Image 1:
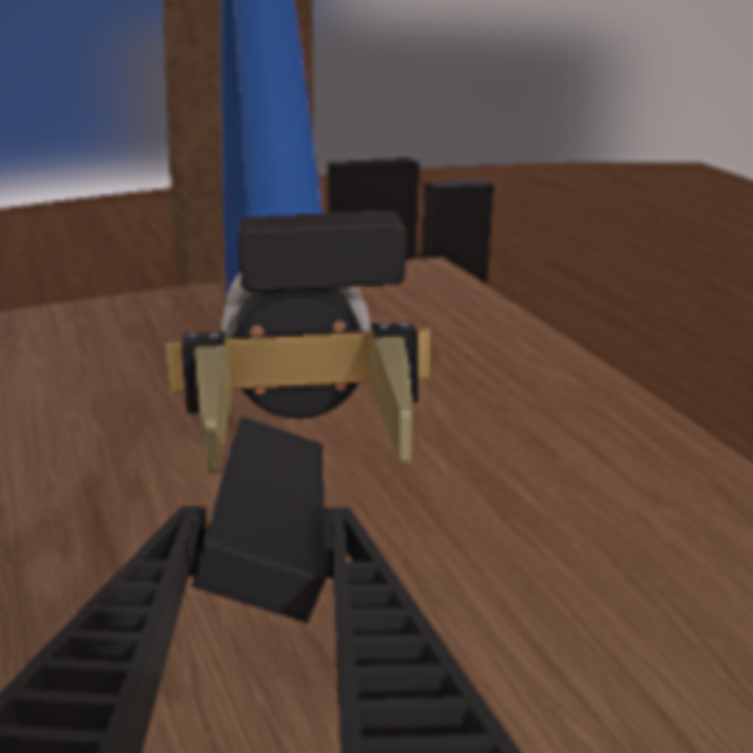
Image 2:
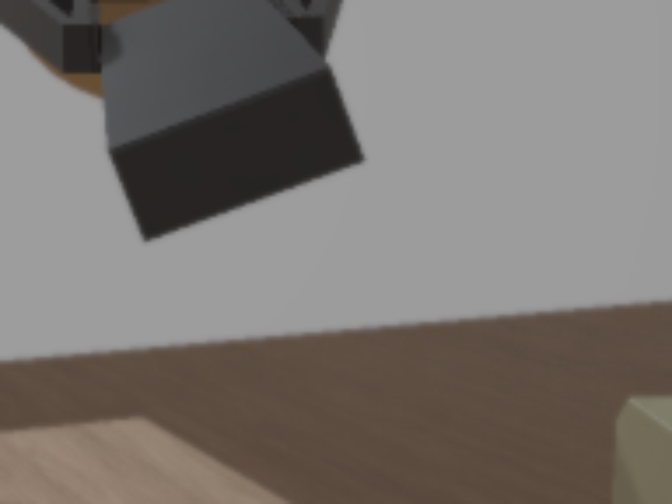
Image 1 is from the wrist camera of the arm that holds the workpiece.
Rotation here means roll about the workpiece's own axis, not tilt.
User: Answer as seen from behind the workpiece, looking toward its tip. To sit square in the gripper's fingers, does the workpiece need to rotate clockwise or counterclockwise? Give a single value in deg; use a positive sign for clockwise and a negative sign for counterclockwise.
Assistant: -20
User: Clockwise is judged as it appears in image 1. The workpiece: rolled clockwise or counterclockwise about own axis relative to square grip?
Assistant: Clockwise
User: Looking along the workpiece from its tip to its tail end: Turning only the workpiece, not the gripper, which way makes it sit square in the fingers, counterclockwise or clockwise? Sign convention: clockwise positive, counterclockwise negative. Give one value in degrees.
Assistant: 20
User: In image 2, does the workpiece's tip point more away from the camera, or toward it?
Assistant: Toward
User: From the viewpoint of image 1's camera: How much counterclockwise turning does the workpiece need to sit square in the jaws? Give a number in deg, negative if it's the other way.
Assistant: 20
